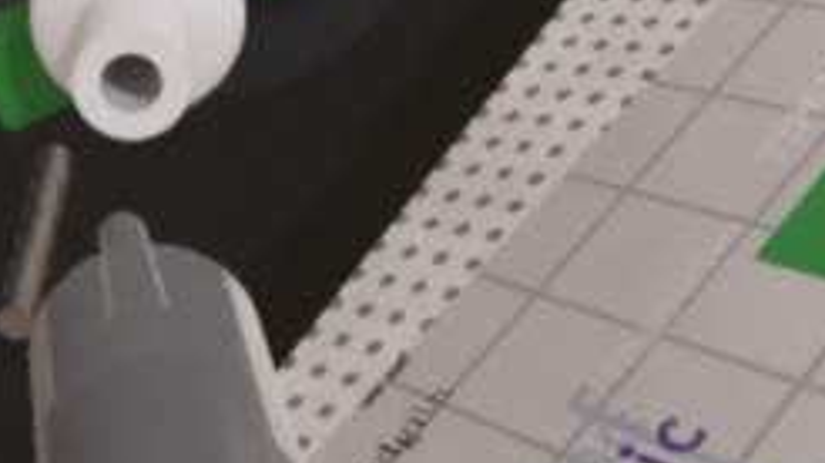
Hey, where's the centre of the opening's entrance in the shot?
(131, 83)
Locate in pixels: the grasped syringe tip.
(122, 234)
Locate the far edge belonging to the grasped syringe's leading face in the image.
(120, 256)
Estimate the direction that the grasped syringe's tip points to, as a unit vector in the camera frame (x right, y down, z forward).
[-0.09, -0.29, 0.95]
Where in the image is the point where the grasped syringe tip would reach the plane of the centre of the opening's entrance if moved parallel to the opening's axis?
(130, 140)
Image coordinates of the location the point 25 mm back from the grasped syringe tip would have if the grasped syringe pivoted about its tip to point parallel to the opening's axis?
(108, 402)
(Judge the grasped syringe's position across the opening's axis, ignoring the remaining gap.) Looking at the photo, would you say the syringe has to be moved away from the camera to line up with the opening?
No
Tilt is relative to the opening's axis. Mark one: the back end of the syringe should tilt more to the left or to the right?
left
